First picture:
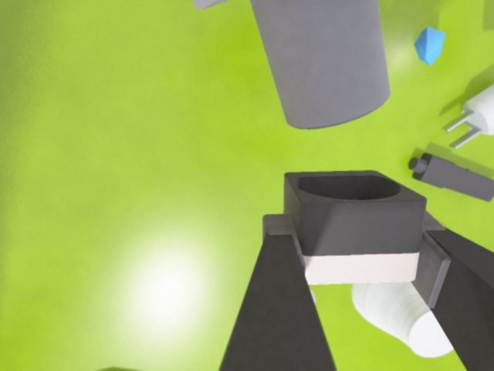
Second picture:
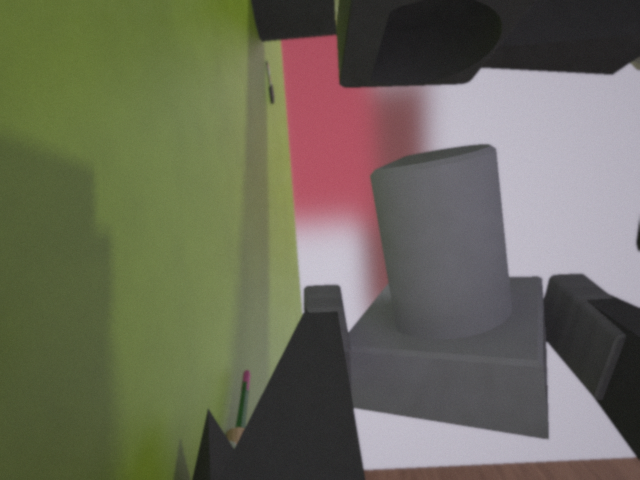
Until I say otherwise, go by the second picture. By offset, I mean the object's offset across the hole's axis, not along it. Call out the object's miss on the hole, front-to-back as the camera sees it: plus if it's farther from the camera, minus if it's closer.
+5 mm
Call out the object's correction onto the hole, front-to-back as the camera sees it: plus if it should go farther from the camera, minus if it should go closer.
-5 mm
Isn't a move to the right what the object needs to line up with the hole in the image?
Yes
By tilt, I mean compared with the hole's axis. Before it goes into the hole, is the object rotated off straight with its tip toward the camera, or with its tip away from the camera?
It's rotated with its tip toward the camera.
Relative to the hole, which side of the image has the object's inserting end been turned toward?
Left
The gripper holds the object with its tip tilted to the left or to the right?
The tip is tilted to the left.
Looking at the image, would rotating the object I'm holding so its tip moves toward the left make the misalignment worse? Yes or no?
Yes
